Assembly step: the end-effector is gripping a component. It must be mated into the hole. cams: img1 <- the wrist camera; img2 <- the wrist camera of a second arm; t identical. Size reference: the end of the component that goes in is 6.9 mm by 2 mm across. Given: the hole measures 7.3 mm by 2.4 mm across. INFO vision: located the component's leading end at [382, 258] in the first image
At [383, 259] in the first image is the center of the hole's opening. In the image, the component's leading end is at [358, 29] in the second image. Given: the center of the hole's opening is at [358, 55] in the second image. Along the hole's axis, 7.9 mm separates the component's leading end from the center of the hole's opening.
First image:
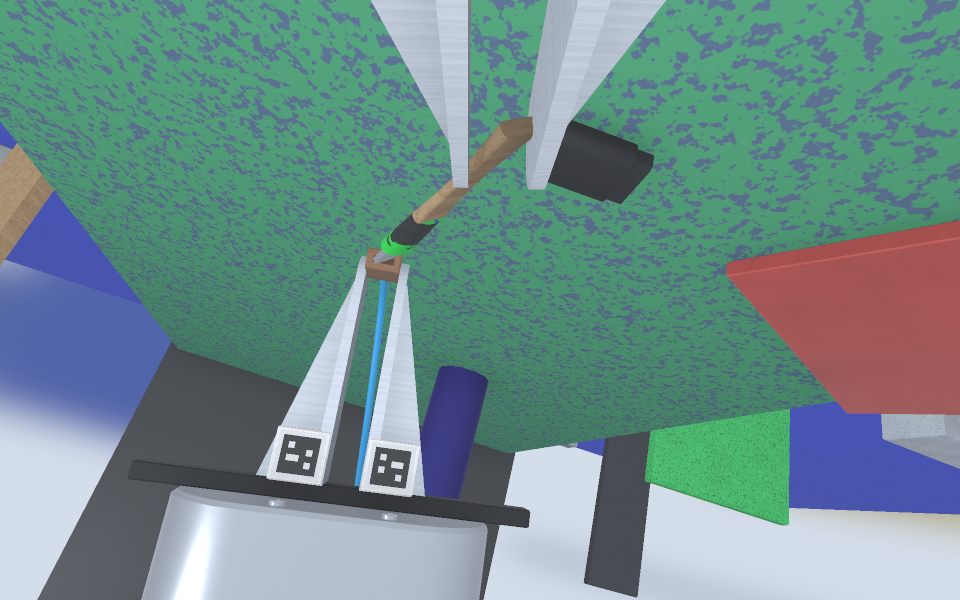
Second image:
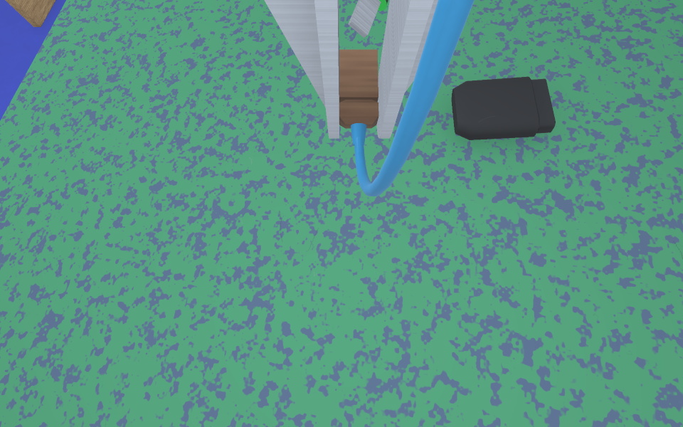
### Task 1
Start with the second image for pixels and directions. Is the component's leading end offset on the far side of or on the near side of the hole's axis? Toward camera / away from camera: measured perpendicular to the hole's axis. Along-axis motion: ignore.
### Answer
Near side
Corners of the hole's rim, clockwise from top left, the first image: [374, 254], [394, 258], [393, 265], [372, 261]
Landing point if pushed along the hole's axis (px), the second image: [358, 52]
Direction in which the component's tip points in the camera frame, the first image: [-0.49, 0.25, 0.84]
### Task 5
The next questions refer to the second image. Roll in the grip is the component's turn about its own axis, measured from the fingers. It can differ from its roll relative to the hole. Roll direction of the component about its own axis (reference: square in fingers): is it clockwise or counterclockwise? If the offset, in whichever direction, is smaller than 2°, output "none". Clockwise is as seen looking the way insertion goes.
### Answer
Counterclockwise
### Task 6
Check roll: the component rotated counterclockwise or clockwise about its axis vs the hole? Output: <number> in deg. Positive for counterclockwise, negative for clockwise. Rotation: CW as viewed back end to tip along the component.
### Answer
+33
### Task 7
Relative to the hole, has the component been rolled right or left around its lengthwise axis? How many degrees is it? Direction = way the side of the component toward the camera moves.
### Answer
33° right
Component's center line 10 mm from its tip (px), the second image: [367, 7]
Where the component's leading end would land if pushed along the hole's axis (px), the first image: [383, 263]
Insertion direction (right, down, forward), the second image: [0.00, 0.99, -0.15]
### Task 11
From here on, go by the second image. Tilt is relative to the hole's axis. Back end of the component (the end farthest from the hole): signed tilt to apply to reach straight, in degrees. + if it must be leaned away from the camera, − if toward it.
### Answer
-13°
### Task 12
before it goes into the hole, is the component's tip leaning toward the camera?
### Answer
yes
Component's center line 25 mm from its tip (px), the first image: [411, 231]
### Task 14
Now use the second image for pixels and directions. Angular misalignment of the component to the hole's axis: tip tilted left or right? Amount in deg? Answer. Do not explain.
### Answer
18° left
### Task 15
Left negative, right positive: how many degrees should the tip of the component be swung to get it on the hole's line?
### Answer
18°
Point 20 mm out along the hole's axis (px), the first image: [383, 246]
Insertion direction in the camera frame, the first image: [-0.16, 0.13, 0.98]
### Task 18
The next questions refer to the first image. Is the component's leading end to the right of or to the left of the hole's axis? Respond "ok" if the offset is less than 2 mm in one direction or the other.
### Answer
ok
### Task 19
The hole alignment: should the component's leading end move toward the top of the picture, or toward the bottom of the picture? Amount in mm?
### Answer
1.3 mm up
